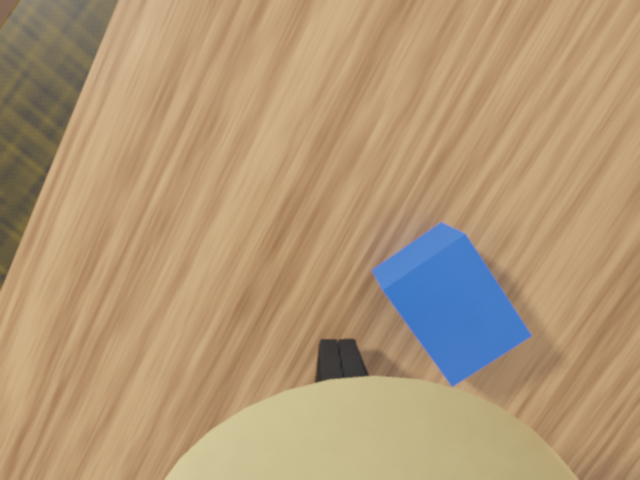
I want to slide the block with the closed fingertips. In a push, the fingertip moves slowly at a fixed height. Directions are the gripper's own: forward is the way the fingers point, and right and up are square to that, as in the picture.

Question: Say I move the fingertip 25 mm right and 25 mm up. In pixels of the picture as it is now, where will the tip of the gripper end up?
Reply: (411, 299)

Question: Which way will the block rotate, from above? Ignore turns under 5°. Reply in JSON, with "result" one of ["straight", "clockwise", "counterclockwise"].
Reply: {"result": "clockwise"}
